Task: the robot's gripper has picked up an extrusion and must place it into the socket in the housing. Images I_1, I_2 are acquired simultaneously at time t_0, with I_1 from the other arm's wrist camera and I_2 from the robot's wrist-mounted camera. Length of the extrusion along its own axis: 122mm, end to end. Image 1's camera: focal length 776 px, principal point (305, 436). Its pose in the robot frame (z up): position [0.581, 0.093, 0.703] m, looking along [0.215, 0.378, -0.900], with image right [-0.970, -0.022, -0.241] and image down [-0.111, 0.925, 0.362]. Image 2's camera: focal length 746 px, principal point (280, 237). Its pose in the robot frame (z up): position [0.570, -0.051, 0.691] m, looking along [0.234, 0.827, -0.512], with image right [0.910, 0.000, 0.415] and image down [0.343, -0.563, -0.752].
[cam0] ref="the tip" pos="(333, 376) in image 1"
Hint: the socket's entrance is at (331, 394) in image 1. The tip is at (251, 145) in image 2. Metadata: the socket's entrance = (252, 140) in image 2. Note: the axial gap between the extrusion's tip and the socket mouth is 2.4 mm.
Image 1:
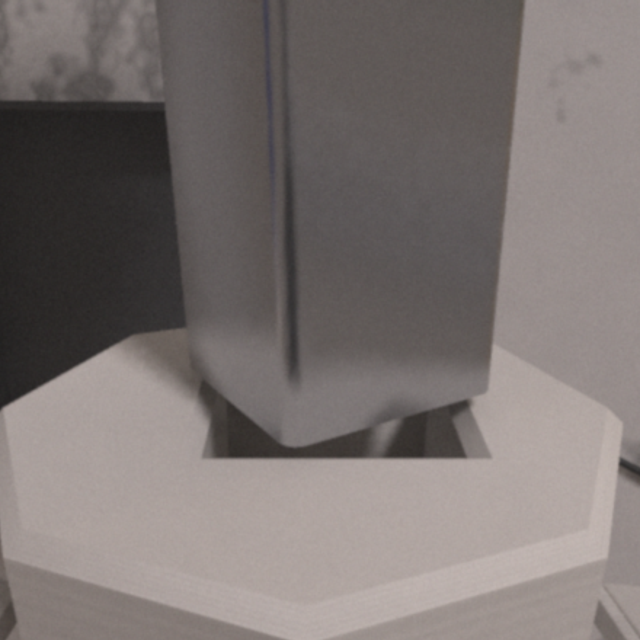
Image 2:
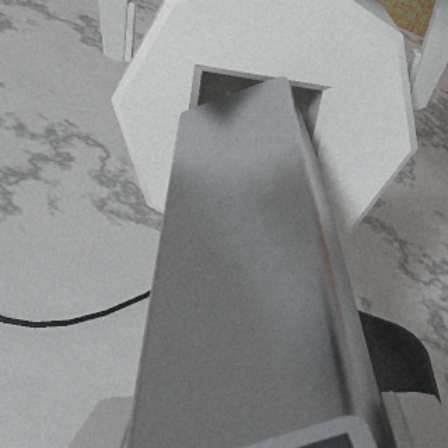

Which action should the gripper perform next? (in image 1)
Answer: Turn the extrusion 30° clockwise, as seen from its rear end. Then push it straight in.
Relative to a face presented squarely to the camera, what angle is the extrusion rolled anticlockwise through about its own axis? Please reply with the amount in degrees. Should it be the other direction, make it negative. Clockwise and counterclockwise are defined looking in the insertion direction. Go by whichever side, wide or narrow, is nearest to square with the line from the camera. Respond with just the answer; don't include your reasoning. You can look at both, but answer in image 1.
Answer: 32
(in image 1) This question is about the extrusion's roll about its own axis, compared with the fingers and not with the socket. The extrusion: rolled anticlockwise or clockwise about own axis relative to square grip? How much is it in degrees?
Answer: Anticlockwise, 19°
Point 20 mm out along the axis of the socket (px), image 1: (333, 244)
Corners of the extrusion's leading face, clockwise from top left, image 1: (185, 363), (364, 324), (496, 390), (288, 450)
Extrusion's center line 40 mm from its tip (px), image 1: (331, 39)
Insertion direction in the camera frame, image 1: [0.00, 0.89, 0.46]
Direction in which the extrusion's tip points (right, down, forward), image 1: [0.02, 0.89, 0.46]
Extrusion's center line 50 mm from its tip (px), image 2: (258, 239)
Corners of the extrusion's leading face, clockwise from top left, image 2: (176, 114), (286, 73), (323, 175), (219, 211)
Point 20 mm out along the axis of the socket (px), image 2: (253, 171)
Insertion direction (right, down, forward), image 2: [-0.04, -0.49, 0.87]
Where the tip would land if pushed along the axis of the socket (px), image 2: (251, 142)
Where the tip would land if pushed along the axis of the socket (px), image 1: (332, 392)
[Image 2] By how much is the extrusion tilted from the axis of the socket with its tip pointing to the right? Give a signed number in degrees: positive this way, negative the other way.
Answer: -1
